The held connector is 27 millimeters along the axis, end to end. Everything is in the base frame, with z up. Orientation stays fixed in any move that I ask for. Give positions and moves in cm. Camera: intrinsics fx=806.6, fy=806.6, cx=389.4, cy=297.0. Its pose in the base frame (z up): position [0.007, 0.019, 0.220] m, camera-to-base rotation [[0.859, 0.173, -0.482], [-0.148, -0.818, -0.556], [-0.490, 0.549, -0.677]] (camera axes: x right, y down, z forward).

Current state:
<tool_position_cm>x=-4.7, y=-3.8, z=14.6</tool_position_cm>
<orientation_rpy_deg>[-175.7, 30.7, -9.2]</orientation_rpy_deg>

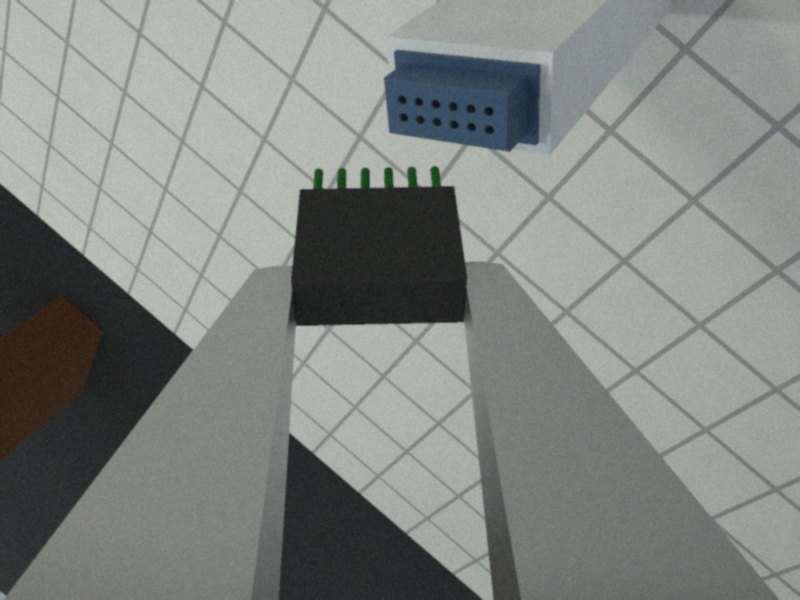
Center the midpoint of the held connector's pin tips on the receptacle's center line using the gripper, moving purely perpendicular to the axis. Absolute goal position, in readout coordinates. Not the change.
x=-5.1, y=-4.1, z=14.6

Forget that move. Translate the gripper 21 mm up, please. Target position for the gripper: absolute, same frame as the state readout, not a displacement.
x=-4.7, y=-3.8, z=16.7

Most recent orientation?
[-175.7, 30.7, -9.2]
